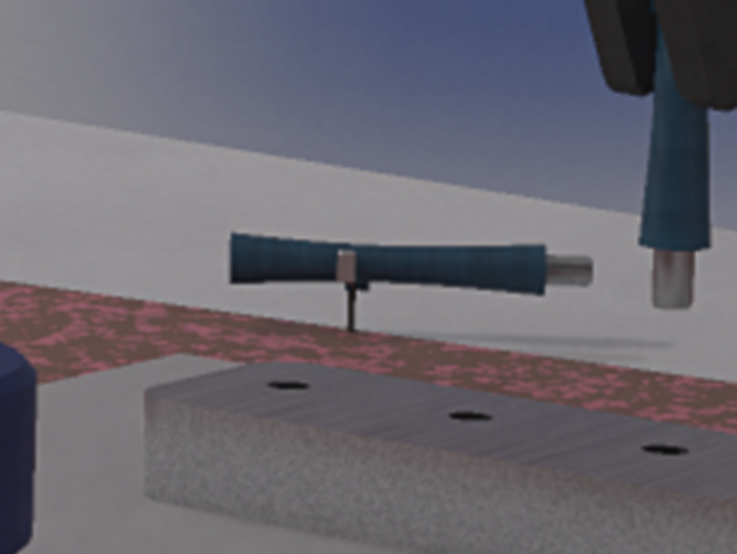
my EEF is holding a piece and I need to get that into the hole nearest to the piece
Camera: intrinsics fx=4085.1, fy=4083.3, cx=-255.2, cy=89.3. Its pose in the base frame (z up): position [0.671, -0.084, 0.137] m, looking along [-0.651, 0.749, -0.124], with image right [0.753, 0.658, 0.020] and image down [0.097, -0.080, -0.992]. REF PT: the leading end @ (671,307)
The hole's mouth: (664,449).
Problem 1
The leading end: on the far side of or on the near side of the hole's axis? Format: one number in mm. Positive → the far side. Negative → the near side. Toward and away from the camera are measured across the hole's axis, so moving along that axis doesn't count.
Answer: 0.1

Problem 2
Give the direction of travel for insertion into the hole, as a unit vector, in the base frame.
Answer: [0.00, 0.00, -1.00]

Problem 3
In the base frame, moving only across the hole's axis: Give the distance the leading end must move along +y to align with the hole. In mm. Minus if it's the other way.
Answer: -0.1

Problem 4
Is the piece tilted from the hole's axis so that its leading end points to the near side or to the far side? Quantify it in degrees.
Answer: 0 degrees

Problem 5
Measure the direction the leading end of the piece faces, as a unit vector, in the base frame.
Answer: [0.00, 0.00, -1.00]

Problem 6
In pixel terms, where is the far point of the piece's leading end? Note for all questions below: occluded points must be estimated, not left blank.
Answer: (671,304)

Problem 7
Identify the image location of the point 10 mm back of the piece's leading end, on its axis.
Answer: (676,200)

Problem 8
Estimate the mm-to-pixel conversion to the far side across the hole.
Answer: 2.2

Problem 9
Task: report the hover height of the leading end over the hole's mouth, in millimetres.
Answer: 13.4

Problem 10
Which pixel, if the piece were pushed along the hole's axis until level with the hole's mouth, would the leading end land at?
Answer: (664,449)

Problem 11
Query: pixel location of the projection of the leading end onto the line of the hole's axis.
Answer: (671,307)
